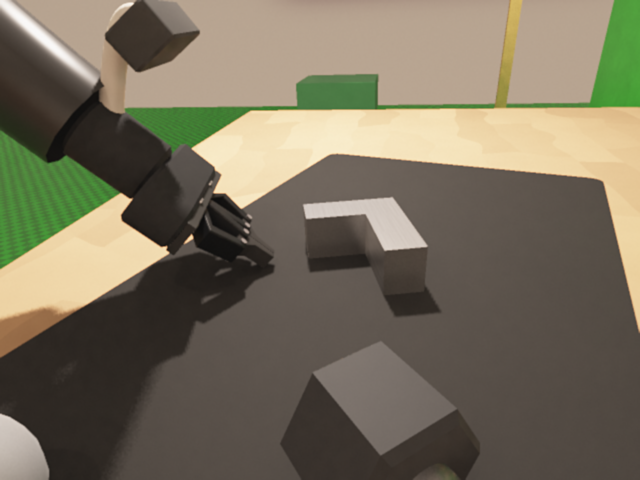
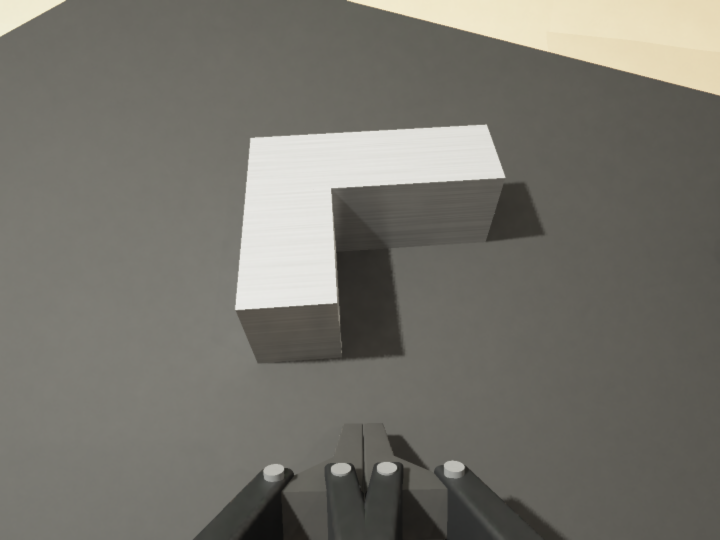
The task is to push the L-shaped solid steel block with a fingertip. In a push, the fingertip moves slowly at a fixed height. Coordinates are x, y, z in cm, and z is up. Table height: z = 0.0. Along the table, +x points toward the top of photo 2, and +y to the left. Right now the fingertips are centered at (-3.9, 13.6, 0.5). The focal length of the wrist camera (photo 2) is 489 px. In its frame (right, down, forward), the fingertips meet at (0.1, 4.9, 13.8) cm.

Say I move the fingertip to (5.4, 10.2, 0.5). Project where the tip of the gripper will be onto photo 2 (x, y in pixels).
(449, 202)

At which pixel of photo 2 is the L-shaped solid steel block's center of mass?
(348, 218)

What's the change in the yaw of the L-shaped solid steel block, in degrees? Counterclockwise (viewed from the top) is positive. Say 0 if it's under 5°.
16

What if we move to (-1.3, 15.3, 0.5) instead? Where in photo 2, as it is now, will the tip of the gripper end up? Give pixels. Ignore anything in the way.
(309, 359)

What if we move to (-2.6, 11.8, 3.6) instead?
(434, 354)
